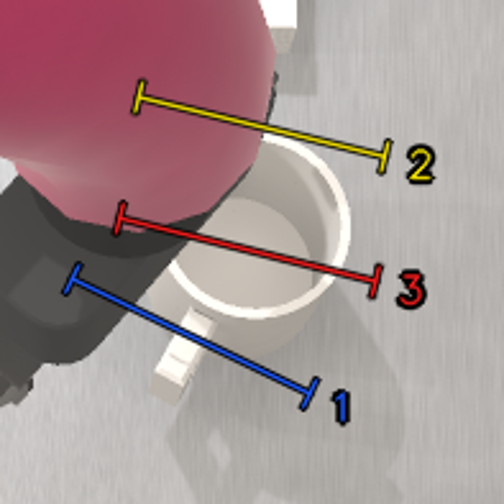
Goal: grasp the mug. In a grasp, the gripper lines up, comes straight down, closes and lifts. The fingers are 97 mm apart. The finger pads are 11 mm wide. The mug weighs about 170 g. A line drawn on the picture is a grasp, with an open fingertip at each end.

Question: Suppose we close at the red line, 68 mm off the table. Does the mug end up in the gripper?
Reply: Yes.
